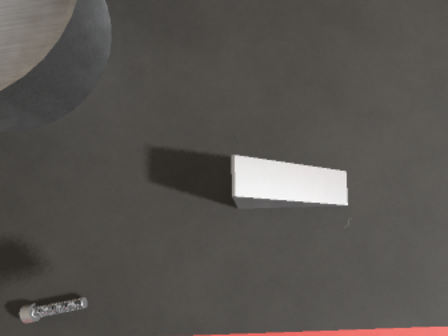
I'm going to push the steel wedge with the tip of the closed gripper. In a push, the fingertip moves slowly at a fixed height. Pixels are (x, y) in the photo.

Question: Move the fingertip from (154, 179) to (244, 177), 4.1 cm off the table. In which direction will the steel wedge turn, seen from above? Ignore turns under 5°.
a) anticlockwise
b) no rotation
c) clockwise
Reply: b
